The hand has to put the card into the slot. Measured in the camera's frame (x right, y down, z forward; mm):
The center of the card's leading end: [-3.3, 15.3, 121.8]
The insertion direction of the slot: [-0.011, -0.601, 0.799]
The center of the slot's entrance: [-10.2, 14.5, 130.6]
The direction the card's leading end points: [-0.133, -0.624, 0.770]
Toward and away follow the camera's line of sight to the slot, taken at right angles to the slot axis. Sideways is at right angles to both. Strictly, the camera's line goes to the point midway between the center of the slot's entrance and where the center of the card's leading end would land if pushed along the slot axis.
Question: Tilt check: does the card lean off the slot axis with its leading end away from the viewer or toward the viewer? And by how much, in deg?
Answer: 1.6° toward

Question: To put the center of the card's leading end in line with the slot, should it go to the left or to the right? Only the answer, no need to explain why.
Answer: Left

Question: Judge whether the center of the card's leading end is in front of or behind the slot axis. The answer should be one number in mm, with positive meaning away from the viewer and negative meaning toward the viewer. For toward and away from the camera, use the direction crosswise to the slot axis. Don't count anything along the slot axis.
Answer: -5

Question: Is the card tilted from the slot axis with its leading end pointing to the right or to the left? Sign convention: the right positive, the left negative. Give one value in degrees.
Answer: -7.1
